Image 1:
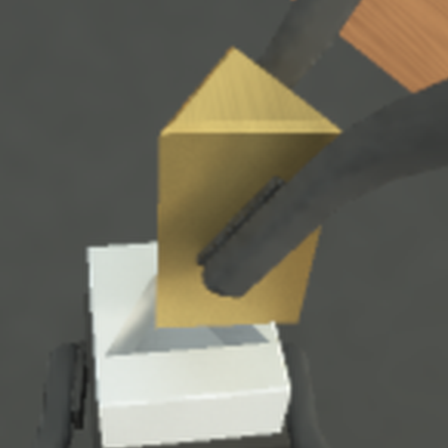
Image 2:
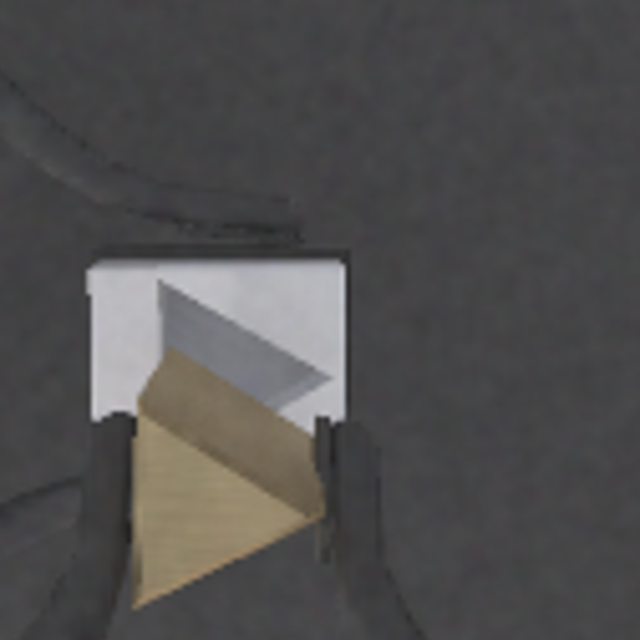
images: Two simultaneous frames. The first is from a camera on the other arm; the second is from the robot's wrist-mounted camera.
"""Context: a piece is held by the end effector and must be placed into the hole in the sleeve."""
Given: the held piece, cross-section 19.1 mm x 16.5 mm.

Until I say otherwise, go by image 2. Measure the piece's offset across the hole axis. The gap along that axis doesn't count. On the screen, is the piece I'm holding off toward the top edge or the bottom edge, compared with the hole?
bottom
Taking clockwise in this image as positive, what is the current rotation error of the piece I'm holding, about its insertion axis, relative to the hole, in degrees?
+3°
